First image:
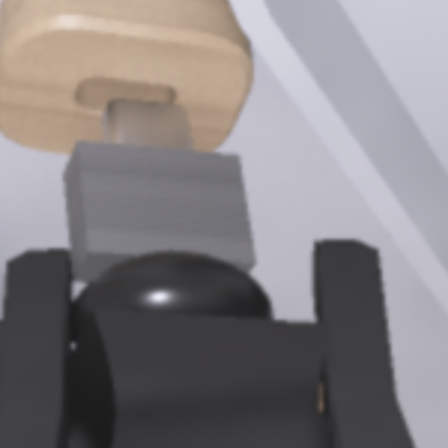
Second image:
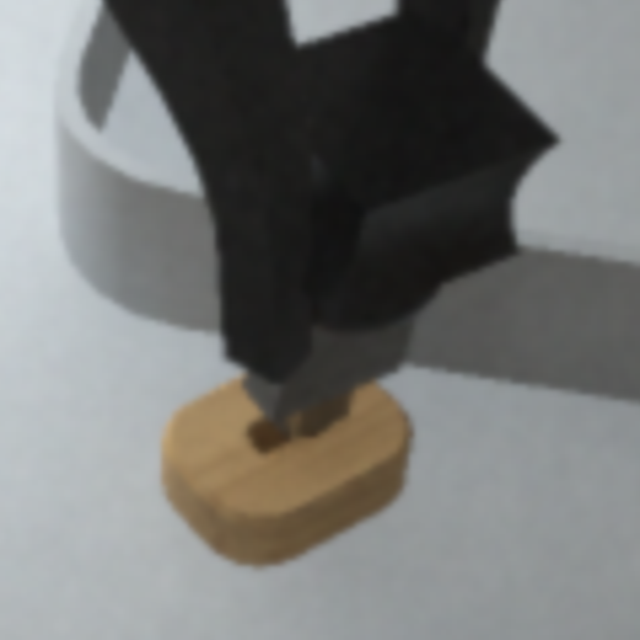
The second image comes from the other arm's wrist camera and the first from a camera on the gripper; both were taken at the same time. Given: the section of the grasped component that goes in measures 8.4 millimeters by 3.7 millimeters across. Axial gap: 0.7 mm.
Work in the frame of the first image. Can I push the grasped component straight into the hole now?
Not yet. Tilt the grasped component's rear end 3° left and 5° toward the camera, pivoting on its tip. Twist it 2° counterclockwise, as seen from its rear end. Move the grasped component 1.7 mm left and 1.2 mm toward the camera. Then push it straight in.
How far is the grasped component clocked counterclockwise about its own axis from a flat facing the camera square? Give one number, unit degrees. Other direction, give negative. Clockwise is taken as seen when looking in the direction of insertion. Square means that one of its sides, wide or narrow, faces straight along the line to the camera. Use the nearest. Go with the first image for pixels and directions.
-21
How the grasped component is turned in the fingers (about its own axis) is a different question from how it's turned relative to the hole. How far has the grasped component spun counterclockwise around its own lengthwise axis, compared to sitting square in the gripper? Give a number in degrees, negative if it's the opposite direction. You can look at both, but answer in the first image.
-19
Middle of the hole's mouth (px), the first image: [126, 99]
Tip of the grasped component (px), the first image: [144, 112]
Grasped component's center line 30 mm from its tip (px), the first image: [179, 387]
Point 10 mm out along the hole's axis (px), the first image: [130, 180]
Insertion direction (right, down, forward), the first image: [-0.03, -0.85, 0.53]
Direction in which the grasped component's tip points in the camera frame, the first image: [-0.09, -0.89, 0.45]
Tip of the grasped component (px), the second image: [310, 418]
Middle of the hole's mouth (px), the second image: [291, 426]
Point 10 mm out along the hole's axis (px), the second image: [298, 360]
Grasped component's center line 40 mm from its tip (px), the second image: [391, 122]
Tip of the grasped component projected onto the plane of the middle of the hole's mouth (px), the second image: [310, 422]
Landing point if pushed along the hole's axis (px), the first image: [144, 107]
